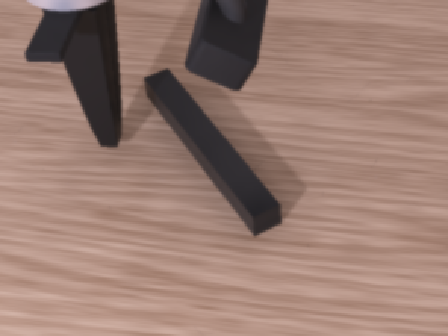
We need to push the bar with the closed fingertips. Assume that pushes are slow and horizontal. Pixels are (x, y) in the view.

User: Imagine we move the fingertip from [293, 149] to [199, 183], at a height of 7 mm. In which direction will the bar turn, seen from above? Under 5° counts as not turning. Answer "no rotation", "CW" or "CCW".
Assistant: CW
